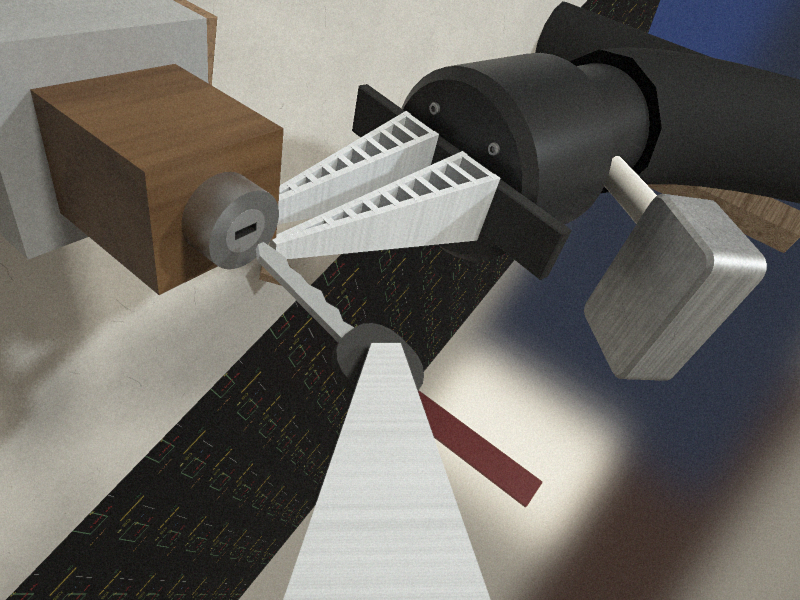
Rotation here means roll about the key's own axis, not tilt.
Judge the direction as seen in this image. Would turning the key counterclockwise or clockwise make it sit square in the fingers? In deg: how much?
Counterclockwise, 5°
